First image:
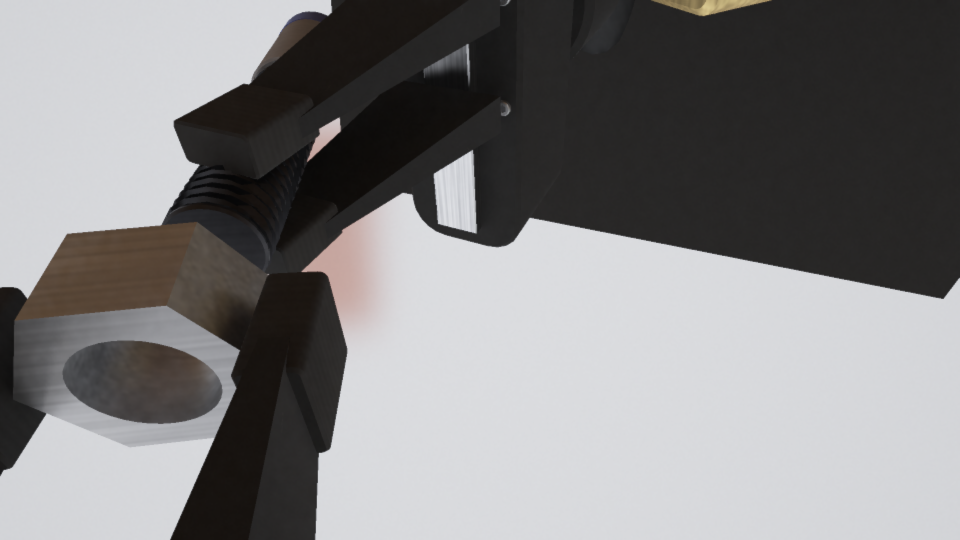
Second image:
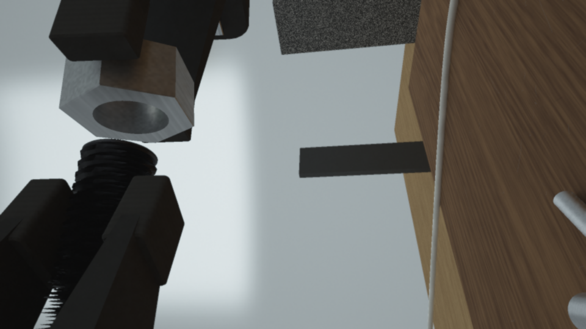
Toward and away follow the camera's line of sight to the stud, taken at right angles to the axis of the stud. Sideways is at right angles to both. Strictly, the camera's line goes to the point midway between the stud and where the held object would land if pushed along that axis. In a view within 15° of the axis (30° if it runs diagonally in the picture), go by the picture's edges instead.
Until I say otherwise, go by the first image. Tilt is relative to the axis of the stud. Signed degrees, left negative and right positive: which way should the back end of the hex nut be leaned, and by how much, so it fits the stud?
-6°

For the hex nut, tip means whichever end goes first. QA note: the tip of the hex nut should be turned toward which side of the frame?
Right

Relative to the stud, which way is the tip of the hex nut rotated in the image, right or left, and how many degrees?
Left, 6 degrees

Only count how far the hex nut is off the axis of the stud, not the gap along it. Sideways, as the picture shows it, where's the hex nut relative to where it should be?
Too far left

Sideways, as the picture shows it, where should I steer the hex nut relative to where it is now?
Further right

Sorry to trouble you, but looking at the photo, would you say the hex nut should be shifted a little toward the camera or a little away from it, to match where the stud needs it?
toward

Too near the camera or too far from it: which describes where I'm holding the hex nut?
Too far from it.

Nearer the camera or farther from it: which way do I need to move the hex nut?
Nearer the camera.
